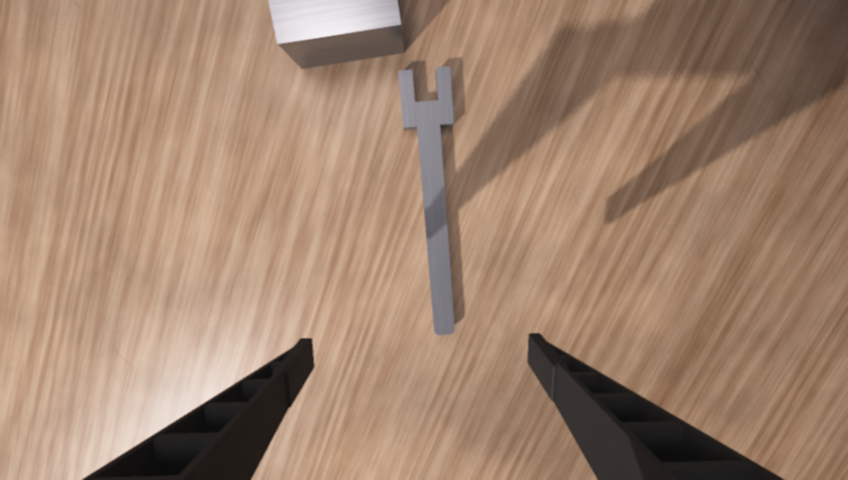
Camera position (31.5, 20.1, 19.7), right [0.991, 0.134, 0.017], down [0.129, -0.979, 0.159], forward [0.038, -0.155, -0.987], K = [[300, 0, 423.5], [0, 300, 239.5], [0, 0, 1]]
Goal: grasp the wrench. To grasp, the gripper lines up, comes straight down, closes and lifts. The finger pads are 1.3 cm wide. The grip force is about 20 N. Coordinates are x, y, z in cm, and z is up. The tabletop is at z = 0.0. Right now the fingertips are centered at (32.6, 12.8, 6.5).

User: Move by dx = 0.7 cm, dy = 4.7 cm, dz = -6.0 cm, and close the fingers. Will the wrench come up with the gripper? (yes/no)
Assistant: yes

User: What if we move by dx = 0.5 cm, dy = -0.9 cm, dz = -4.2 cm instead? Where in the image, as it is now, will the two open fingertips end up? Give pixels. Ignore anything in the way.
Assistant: (345, 331) and (508, 328)

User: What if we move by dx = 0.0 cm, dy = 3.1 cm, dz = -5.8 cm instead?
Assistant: (348, 260) and (504, 257)

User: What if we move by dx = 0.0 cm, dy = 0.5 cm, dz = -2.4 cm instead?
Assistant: (329, 321) and (513, 318)

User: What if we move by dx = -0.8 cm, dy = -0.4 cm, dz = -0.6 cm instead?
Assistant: (302, 352) and (506, 347)

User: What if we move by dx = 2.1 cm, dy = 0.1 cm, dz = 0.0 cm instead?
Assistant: (359, 356) and (571, 351)

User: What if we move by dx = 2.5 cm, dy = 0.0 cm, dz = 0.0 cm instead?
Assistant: (366, 358) and (578, 354)

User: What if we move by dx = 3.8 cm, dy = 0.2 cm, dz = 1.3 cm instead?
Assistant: (391, 374) and (623, 368)

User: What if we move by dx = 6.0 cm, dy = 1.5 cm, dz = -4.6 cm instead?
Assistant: (438, 302) and (599, 299)
